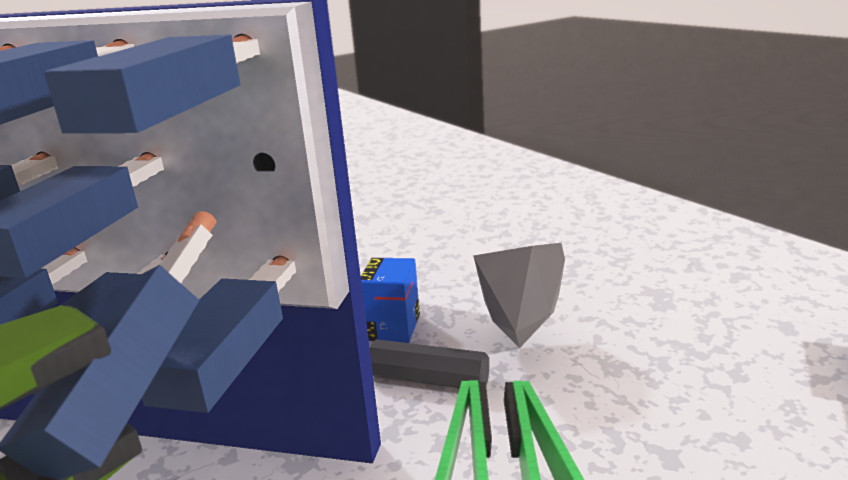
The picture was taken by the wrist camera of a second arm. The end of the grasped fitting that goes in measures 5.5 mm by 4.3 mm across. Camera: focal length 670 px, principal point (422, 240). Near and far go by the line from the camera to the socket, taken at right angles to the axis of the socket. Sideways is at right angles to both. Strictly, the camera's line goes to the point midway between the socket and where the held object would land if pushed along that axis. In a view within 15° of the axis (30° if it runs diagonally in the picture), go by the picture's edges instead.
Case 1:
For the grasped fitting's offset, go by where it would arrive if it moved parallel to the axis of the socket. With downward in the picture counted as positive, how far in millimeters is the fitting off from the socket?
+2.4 mm
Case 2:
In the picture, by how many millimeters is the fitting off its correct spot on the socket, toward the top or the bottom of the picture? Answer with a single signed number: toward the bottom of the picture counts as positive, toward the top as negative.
+2.4 mm
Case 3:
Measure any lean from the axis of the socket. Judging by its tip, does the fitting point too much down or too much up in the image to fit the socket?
up
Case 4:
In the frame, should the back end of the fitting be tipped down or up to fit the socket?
up
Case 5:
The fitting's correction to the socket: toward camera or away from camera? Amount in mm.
Toward camera, 4.7 mm.
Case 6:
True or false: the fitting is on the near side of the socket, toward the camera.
False
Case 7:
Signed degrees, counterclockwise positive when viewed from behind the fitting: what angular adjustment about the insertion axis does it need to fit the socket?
-28
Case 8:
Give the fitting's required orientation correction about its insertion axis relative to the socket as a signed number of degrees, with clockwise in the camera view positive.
28°
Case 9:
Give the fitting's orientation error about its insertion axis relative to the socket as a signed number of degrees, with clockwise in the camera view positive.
-28°
